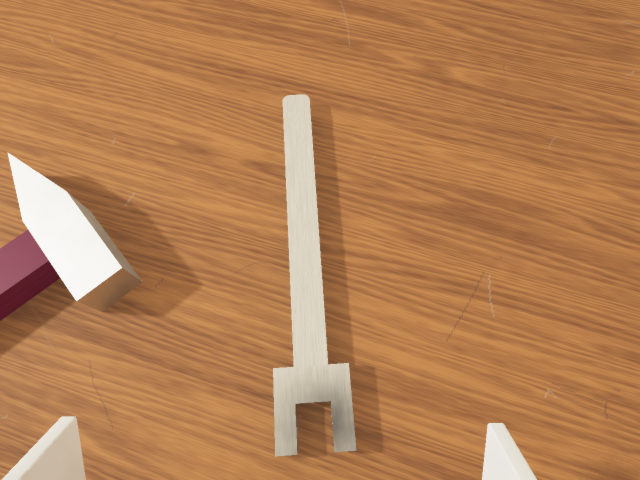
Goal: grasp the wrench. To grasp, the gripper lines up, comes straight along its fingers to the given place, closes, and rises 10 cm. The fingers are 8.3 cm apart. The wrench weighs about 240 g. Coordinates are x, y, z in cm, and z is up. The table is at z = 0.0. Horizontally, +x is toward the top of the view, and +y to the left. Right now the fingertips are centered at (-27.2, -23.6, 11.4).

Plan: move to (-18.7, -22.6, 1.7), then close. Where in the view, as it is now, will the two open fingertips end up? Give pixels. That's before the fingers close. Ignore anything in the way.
(202, 241) and (372, 242)

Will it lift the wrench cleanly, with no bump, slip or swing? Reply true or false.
false
